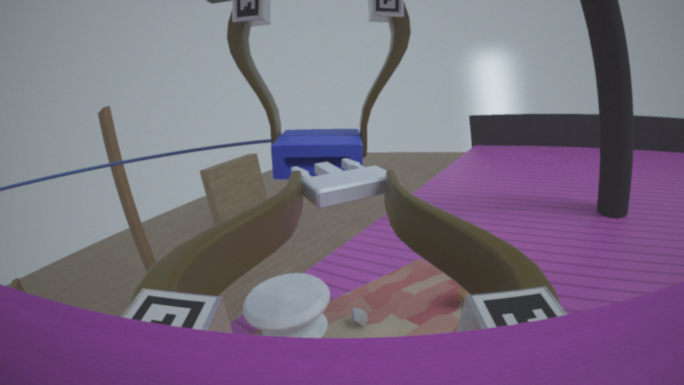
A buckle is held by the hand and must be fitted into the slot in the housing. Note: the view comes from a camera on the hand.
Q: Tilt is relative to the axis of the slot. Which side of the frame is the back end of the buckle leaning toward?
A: Right
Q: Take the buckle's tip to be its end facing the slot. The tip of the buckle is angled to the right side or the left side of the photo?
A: It is angled to the left side.
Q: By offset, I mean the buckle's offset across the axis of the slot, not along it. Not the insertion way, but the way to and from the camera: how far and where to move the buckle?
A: 1.5 mm farther from the camera
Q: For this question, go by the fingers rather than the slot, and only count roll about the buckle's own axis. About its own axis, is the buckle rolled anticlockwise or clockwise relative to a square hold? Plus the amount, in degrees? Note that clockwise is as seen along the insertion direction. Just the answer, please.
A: clockwise, 0.1°
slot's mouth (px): (316, 162)
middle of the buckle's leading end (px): (320, 167)
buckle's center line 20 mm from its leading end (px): (341, 180)
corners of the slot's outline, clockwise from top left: (283, 157), (349, 156), (349, 167), (284, 167)
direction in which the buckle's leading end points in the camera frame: [-0.48, -0.33, 0.81]
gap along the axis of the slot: 11.3 mm
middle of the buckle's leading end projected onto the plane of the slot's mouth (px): (321, 160)
